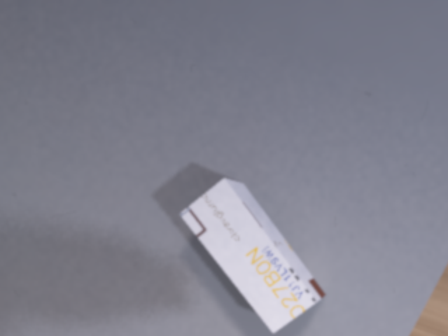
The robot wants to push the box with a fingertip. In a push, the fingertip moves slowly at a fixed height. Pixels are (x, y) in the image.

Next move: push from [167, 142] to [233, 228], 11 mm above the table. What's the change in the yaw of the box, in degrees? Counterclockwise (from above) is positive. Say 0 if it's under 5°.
0
